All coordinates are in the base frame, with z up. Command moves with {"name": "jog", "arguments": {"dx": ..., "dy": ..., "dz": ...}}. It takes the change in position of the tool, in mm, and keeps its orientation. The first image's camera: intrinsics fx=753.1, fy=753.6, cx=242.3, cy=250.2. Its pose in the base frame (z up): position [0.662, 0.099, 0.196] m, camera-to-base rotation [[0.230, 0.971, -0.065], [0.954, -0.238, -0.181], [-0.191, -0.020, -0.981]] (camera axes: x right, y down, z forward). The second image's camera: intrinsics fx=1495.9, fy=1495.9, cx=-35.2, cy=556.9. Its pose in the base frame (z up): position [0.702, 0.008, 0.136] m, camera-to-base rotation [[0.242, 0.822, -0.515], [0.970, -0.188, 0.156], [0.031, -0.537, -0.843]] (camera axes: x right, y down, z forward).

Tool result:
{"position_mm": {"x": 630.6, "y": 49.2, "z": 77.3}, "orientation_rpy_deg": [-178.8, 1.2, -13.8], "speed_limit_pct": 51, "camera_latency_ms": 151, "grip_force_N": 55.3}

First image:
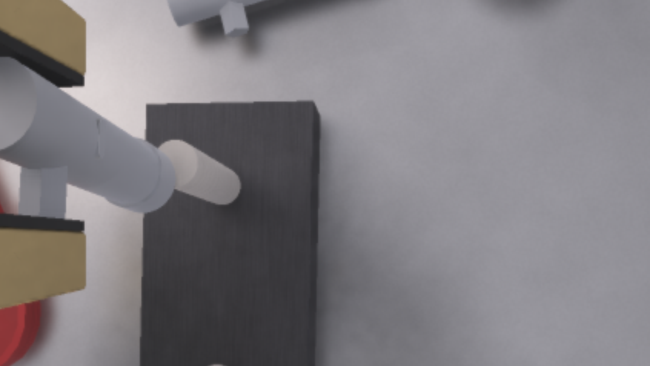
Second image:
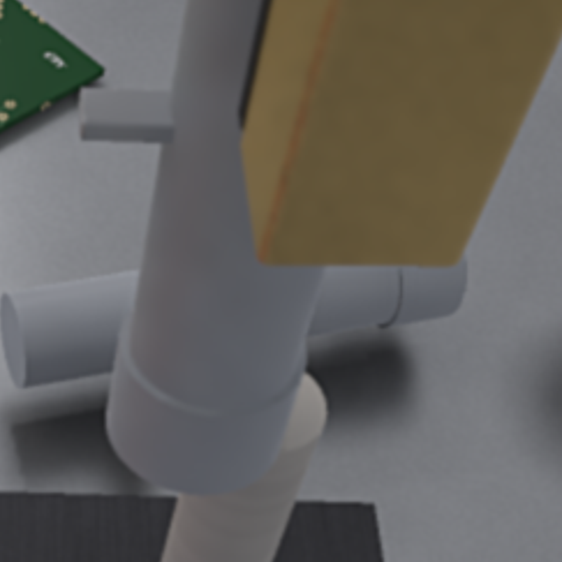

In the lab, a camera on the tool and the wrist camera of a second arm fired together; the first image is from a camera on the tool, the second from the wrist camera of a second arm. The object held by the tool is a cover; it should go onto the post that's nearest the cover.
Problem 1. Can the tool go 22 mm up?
{"name": "jog", "arguments": {"dx": 0.0, "dy": 0.0, "dz": 22.0}}
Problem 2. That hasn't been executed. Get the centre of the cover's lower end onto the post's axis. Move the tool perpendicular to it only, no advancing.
{"name": "jog", "arguments": {"dx": -1.9, "dy": 7.8, "dz": 0.0}}
